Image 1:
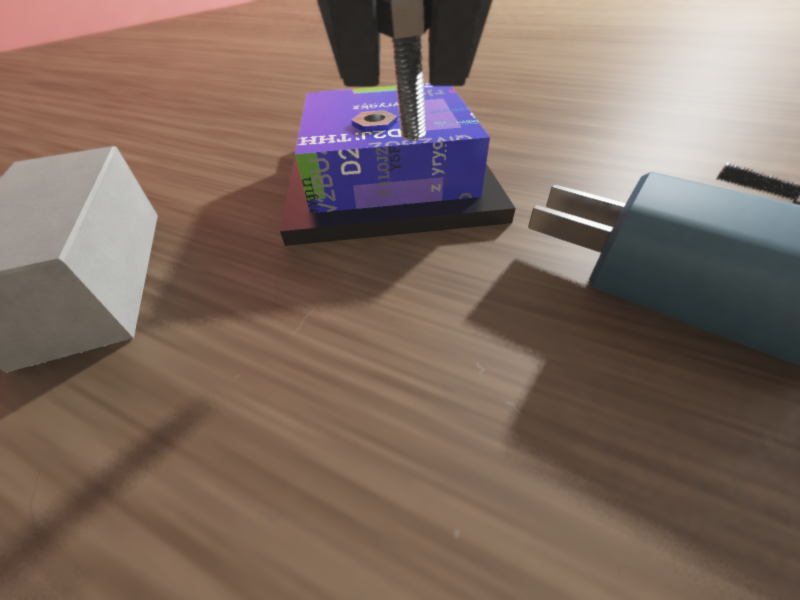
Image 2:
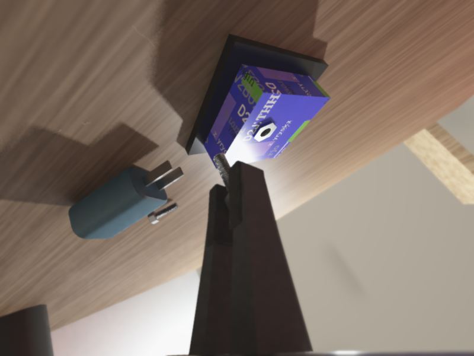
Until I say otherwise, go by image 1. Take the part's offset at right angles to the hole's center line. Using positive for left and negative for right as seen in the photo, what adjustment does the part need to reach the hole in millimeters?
+10.1 mm
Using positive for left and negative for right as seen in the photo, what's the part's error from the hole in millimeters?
-10.1 mm
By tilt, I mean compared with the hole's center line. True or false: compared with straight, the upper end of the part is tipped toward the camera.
True
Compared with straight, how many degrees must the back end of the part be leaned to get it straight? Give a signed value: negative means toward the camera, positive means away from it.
+9°
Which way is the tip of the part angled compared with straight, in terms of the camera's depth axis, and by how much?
Away from the camera, 9°
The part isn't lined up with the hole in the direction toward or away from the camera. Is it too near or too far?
Too near
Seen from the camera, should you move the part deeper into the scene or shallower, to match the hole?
Deeper
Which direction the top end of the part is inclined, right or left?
It is inclined to the left.
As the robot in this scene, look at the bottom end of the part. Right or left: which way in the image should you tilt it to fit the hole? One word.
left
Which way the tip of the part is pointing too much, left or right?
It points too much to the right.
